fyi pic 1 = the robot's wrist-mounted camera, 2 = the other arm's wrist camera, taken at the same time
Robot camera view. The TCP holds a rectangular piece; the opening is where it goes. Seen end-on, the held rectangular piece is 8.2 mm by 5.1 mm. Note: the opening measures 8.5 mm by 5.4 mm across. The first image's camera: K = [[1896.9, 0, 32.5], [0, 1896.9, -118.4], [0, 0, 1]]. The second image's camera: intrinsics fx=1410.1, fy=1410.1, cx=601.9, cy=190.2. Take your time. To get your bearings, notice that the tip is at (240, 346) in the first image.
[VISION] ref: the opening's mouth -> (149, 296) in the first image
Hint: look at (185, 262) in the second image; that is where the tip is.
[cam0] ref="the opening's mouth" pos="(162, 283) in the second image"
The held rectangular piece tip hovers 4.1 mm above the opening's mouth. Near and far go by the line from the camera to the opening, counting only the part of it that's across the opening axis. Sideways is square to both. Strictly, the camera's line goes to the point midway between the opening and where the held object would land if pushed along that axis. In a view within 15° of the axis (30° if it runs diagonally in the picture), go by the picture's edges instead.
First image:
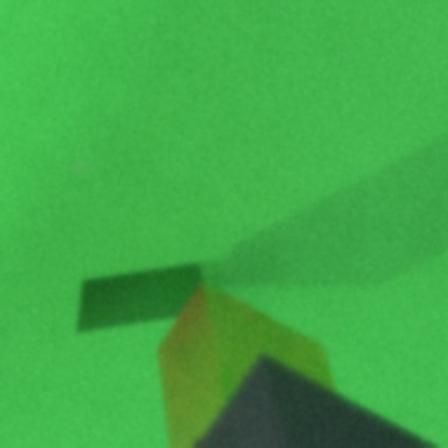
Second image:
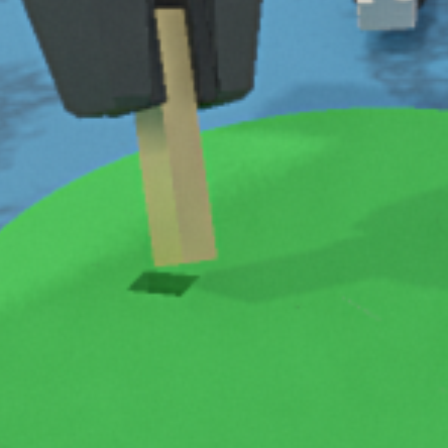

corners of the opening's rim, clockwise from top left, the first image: (82, 279), (223, 258), (212, 312), (75, 333)
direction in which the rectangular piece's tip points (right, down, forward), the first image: [0.00, -0.29, 0.96]
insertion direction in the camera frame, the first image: [-0.21, -0.67, 0.71]
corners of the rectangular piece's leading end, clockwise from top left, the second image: (154, 266), (187, 261), (217, 258), (183, 263)
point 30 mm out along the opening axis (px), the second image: (122, 88)
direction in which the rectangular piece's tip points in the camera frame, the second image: [0.13, 0.99, 0.00]
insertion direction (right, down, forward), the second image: [0.03, 0.88, 0.48]
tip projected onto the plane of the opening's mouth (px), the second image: (190, 287)
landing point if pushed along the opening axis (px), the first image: (220, 288)
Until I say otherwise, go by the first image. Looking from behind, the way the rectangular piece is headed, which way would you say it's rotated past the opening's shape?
Clockwise.
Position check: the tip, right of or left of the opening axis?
right
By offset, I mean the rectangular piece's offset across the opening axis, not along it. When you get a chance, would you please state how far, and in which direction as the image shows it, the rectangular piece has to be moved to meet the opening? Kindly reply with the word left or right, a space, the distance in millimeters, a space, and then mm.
left 4.1 mm
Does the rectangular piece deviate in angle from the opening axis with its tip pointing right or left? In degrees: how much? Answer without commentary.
5 degrees right
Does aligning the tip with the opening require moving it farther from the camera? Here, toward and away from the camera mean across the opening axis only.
no
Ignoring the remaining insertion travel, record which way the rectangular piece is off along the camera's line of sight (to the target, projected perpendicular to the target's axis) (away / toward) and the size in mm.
Away, 1.6 mm
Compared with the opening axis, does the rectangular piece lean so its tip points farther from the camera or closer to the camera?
farther
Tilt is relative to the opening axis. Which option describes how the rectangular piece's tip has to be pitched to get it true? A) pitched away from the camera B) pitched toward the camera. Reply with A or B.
B
